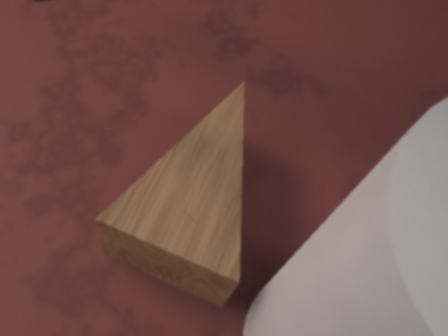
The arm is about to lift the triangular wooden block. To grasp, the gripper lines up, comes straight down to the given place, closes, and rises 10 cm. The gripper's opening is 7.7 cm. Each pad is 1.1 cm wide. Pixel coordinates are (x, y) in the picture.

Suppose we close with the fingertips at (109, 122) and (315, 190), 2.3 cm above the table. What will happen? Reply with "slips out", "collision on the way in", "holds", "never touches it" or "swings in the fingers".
holds
